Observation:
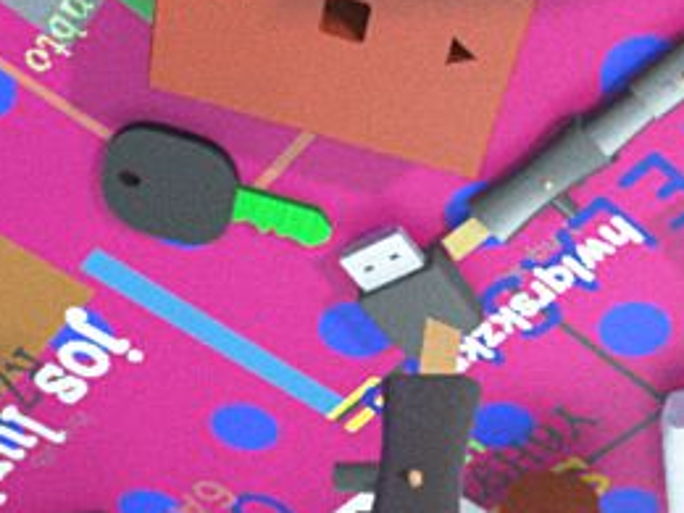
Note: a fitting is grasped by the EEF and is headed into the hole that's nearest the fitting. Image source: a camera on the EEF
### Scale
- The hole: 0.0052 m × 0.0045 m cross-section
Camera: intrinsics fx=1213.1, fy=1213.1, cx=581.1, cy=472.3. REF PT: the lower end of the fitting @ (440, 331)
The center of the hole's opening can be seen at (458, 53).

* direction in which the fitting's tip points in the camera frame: [0.02, -0.77, 0.64]
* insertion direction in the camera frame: [0.00, -0.75, 0.66]
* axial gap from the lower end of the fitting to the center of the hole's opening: 64.2 mm
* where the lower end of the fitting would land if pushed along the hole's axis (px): (470, 61)
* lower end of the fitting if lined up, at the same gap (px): (425, 323)

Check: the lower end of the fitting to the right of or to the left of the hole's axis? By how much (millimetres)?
right, 2.0 mm

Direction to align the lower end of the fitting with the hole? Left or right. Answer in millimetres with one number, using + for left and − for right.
2.0

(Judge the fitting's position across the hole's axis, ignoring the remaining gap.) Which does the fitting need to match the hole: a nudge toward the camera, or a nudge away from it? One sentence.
It needs a nudge toward the camera.

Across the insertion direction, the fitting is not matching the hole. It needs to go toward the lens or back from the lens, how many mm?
Toward the lens, 1.0 mm.

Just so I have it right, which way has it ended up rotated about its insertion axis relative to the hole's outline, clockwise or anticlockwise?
Anticlockwise

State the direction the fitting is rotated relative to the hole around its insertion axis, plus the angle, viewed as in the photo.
counterclockwise, 19°
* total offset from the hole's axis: 2.2 mm
